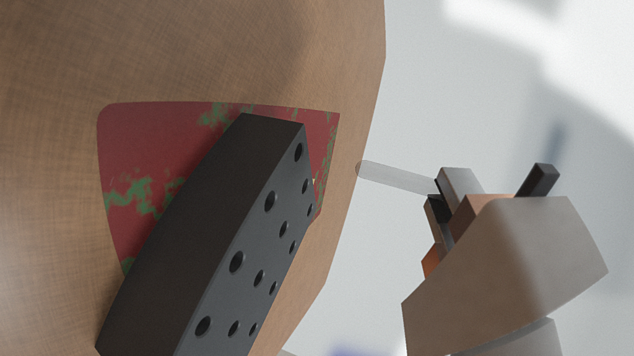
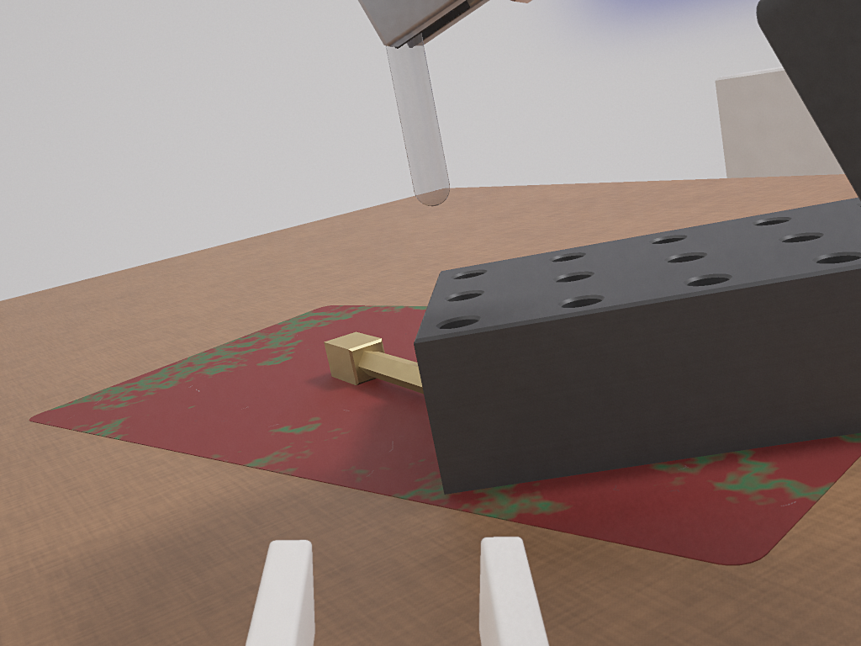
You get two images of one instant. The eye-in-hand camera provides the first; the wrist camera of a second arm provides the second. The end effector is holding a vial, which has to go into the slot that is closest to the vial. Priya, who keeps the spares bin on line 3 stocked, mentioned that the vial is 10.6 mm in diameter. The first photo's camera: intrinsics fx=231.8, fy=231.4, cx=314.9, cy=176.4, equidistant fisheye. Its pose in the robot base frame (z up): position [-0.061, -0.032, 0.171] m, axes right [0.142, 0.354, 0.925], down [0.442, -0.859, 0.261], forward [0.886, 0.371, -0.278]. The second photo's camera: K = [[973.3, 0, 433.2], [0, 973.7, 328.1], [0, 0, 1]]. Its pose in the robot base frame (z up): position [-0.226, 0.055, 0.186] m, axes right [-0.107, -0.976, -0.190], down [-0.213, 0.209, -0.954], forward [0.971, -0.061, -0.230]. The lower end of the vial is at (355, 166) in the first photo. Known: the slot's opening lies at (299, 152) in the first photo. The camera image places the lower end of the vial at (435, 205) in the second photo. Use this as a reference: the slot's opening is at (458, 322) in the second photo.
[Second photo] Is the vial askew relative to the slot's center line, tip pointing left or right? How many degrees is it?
0°
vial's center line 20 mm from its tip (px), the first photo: (389, 176)
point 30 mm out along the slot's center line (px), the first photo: (346, 164)
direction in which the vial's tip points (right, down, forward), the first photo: [-0.92, -0.26, 0.28]
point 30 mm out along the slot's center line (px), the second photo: (439, 223)
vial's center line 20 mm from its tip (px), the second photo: (422, 136)
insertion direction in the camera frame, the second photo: [0.19, 0.95, 0.23]
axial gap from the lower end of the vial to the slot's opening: 35 mm
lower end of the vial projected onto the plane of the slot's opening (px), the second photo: (457, 322)
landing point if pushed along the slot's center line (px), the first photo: (299, 152)

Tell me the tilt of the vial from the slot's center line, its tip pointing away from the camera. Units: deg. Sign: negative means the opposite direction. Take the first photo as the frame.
0
